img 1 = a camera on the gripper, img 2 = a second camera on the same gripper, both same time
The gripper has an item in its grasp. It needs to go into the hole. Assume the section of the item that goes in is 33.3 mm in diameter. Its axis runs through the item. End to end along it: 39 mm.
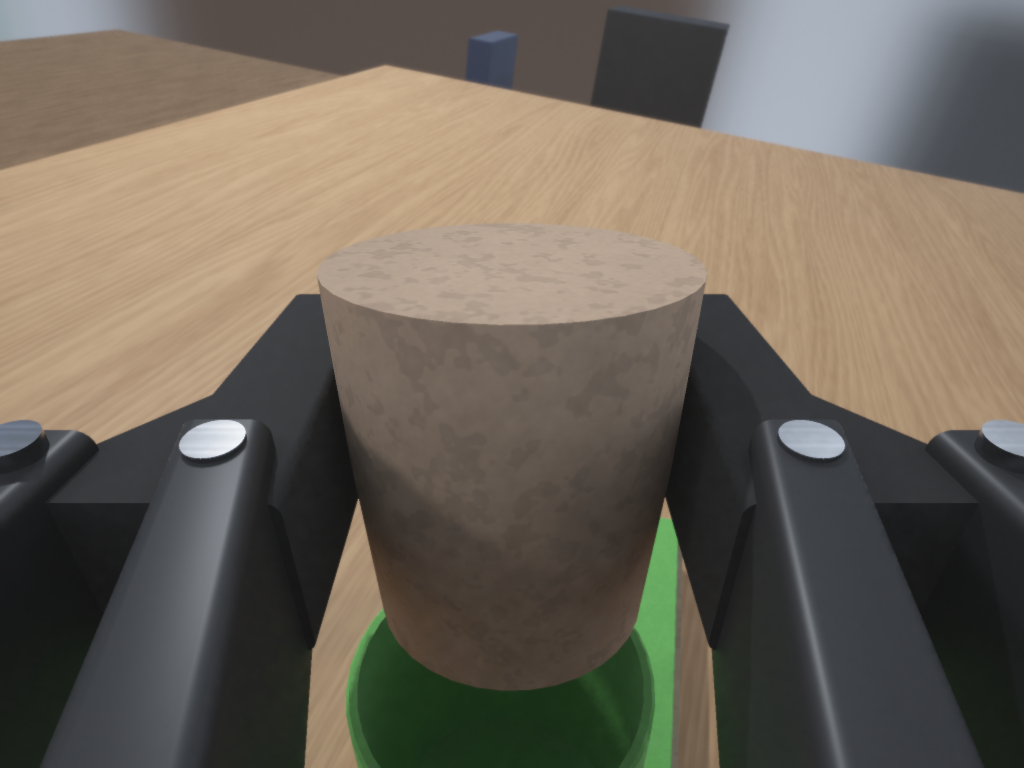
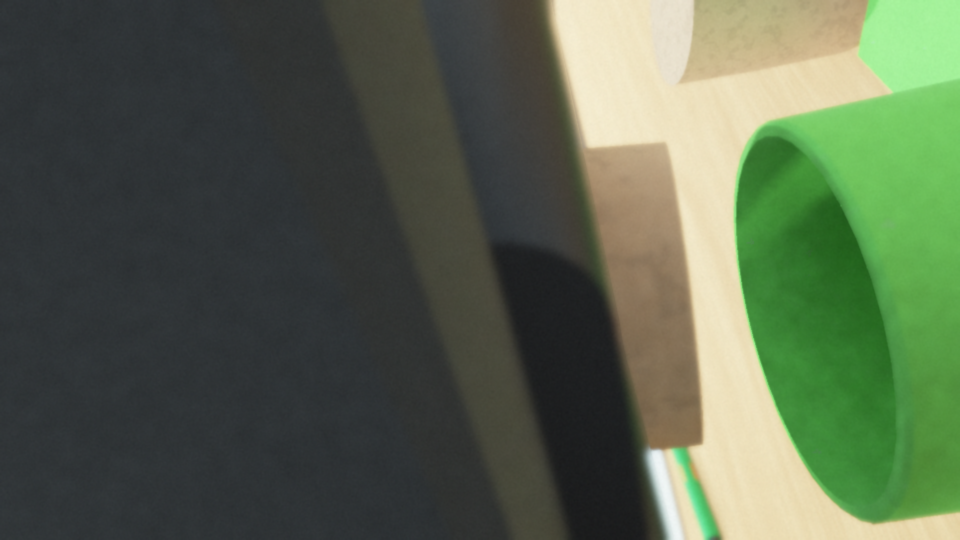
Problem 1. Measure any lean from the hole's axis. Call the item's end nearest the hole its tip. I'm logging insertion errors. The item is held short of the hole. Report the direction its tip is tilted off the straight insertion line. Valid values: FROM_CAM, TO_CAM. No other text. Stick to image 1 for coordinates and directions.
TO_CAM
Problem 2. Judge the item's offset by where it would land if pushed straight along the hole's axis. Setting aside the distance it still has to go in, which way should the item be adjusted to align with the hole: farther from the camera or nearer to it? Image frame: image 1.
Nearer
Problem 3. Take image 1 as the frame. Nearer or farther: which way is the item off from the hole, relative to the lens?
Farther
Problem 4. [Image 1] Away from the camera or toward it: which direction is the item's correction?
Toward the camera.
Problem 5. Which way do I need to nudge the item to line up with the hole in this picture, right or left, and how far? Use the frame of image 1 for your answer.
Left, 1.4 mm
